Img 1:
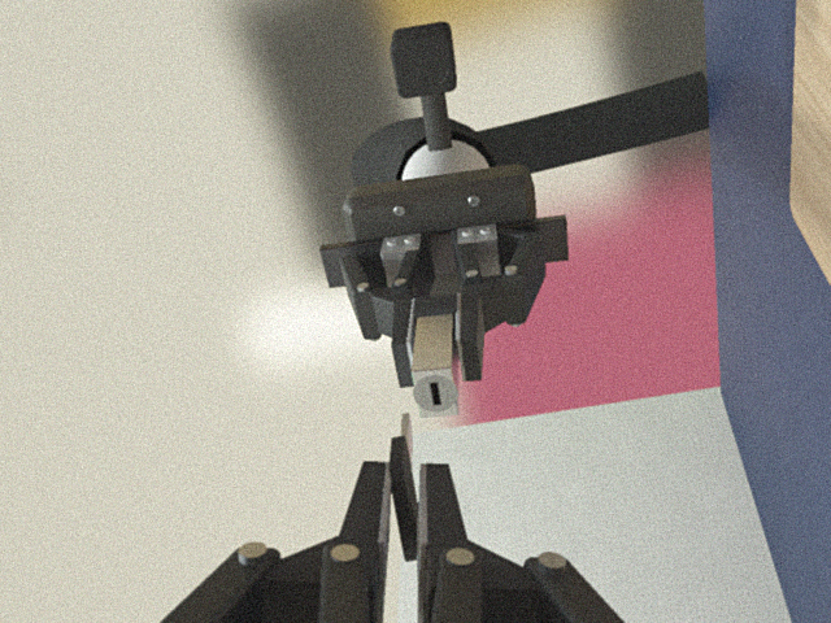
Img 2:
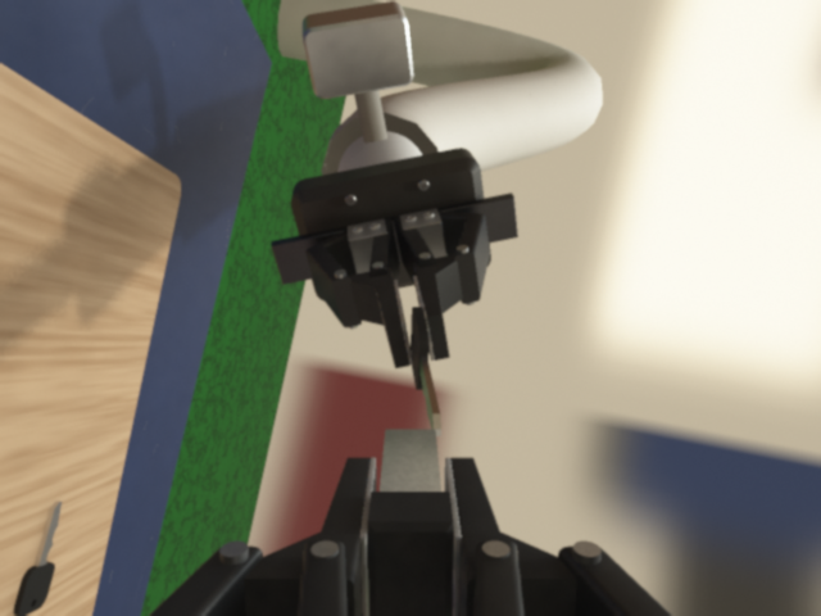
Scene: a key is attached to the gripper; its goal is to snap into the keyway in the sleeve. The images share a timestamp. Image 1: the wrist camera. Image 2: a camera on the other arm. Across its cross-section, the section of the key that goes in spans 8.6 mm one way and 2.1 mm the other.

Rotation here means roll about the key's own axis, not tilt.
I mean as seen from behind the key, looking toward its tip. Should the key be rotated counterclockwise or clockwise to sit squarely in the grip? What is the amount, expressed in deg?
11° clockwise
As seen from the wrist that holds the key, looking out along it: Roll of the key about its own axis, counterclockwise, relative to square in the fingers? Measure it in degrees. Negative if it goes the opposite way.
11
